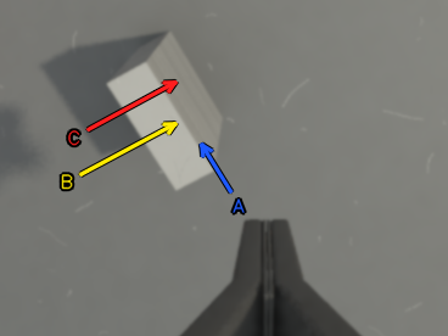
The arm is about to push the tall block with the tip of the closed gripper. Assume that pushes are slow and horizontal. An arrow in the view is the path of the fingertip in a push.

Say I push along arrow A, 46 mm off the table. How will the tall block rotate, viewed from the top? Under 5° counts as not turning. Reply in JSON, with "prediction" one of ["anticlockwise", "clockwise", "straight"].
{"prediction": "straight"}
